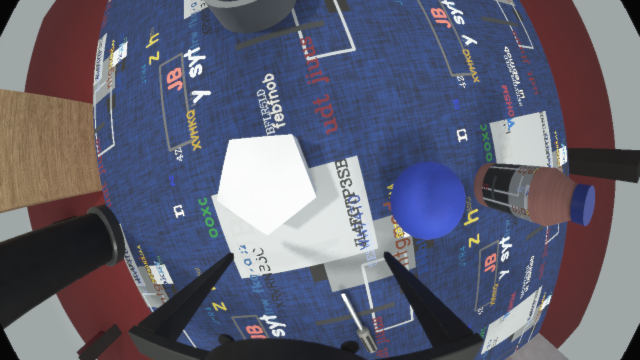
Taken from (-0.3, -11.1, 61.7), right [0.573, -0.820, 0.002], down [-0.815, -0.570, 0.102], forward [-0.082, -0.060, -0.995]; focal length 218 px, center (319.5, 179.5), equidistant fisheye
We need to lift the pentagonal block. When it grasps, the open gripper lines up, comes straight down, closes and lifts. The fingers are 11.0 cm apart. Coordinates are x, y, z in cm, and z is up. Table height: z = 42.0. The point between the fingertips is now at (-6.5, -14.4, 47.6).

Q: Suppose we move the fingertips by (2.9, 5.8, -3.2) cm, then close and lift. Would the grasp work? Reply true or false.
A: true
